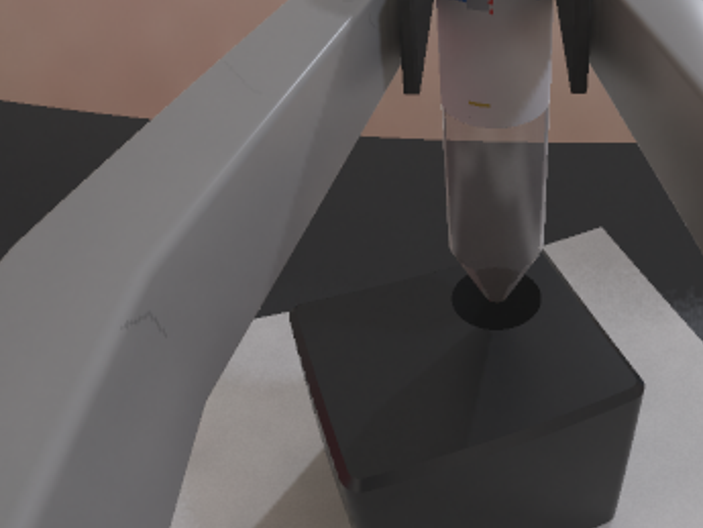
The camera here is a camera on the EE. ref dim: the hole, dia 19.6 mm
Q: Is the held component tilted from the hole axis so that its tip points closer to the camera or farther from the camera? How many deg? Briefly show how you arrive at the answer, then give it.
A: Tip at [496, 294]
50 mm back along its center line: [495, 103]
If it were straight, that would be at [495, 95]
The difference has a component of 7.3 px closer to the camera
At about 2.98 px/mm, that's 7.3 / 2.98 = 2.4 mm
Its tail end leans asin(2.4 / 50) = 3° that way, so its tip points farther from the camera
So: Farther, 3°
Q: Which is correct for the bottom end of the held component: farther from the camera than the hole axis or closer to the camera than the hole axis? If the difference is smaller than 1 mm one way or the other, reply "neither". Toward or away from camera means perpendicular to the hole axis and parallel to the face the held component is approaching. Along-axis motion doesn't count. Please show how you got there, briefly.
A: Tip at [496, 294], hole at [496, 297]
Gap along the axis ≈ 5.1 mm
Pushed straight in, it lands at [496, 310]
Its miss has a component of 12.5 px closer to the camera
Scale that way ≈ 3.24 px/mm
Offset = 12.5 / 3.24 = 3.9 mm
So: Closer
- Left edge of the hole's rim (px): [451, 297]
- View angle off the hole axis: 44°
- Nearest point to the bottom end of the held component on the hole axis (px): [496, 281]
